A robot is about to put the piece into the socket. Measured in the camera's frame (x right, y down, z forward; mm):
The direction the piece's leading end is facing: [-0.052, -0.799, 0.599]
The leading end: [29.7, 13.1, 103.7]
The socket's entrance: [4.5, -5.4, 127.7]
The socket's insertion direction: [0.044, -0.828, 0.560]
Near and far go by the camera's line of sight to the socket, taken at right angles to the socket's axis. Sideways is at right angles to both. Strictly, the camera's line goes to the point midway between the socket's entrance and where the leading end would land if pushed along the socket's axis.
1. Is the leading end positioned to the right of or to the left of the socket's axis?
right
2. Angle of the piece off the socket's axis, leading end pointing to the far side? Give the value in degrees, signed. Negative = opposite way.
2
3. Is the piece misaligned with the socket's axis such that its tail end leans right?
yes
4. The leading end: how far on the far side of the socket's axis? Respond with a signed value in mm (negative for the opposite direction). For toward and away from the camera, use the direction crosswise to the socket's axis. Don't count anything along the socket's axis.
-5.5
